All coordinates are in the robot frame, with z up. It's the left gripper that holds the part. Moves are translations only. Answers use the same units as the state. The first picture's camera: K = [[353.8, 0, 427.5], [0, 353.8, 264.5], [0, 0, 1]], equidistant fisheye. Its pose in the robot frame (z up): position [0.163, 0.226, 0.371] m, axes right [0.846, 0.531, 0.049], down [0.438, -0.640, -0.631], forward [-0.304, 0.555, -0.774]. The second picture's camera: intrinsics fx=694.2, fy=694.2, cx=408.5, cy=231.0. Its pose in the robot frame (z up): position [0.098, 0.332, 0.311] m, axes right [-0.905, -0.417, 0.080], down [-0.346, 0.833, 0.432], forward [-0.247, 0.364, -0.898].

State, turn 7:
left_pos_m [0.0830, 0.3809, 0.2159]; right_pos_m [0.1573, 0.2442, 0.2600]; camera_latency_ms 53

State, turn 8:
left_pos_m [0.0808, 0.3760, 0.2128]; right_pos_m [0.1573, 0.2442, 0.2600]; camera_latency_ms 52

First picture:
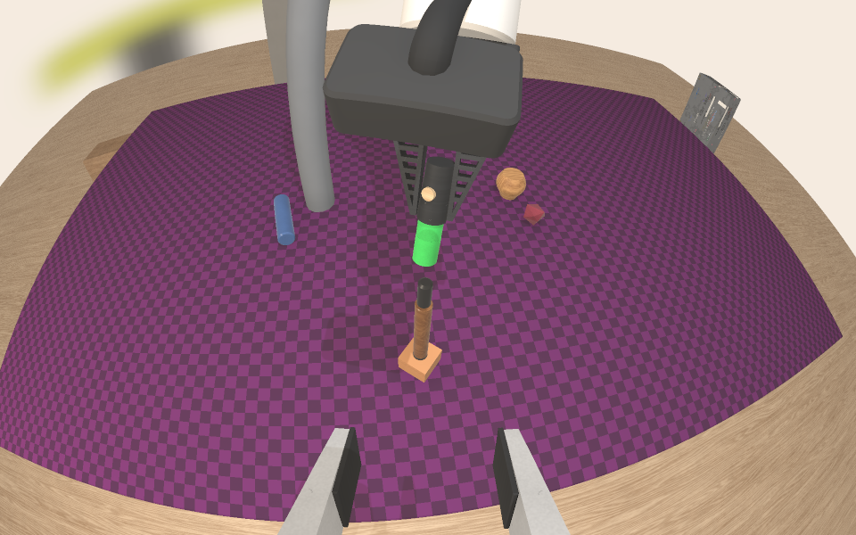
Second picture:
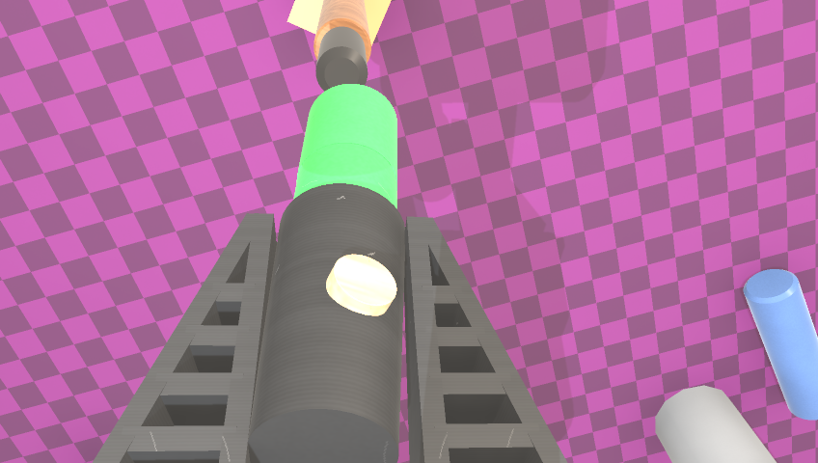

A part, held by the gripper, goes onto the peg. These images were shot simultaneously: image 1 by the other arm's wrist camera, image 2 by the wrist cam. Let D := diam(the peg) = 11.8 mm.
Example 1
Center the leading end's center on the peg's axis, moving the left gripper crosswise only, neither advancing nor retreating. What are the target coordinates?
[0.0849, 0.3723, 0.2128]
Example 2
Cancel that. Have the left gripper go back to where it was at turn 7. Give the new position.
[0.0830, 0.3809, 0.2159]
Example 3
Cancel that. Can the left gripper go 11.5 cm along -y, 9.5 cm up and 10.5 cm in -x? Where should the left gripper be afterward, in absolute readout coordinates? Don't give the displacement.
[-0.0242, 0.2610, 0.3078]
